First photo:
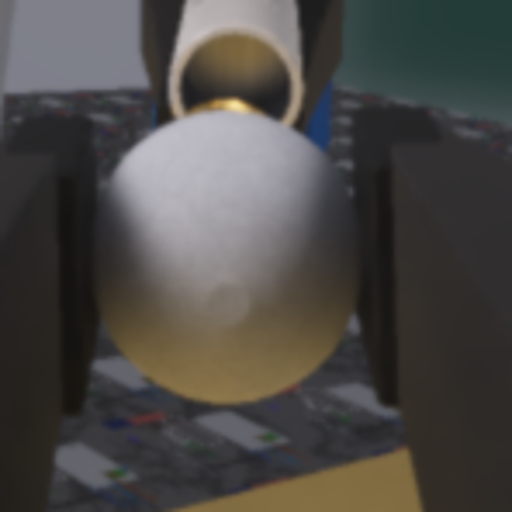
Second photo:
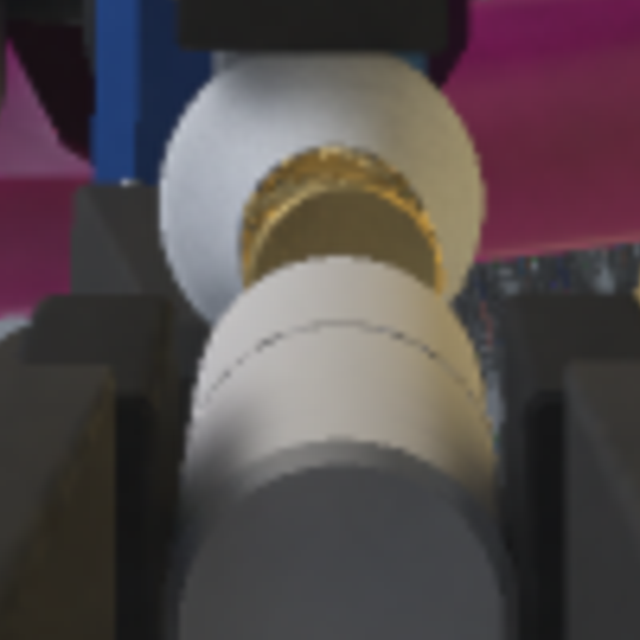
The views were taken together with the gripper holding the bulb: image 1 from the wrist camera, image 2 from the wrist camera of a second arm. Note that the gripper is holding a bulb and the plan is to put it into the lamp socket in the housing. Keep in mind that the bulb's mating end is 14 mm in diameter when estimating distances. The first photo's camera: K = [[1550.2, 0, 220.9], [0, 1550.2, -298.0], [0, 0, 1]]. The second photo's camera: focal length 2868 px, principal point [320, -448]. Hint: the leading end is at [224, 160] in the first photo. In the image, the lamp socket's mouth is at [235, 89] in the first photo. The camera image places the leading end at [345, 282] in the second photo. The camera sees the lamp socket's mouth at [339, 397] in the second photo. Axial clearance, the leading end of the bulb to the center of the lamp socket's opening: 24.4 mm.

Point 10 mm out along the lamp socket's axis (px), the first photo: [233, 114]
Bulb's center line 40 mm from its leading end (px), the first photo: [227, 294]
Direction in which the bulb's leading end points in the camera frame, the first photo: [-0.01, 0.01, 1.00]
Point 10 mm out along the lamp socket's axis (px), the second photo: [339, 351]
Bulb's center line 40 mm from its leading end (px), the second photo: [313, 178]
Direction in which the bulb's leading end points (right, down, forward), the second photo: [0.06, -0.04, -1.00]
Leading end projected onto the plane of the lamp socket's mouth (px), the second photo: [347, 385]
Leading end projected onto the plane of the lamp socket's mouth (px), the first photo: [229, 93]
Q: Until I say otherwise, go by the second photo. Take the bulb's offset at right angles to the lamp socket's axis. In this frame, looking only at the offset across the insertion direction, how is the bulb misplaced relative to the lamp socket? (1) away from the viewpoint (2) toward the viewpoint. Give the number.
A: 2
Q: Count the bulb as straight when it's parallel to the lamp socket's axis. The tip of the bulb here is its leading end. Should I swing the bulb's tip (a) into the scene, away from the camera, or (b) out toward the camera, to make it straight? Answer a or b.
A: a
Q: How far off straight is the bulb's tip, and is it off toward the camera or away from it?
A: 2.1°, toward the camera
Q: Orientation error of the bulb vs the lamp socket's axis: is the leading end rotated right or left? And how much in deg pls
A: Right, 3.5 degrees
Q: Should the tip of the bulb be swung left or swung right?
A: It should be swung left.
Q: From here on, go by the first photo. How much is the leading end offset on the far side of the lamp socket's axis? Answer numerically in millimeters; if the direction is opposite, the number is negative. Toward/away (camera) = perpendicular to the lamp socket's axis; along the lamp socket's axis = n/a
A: 0.5
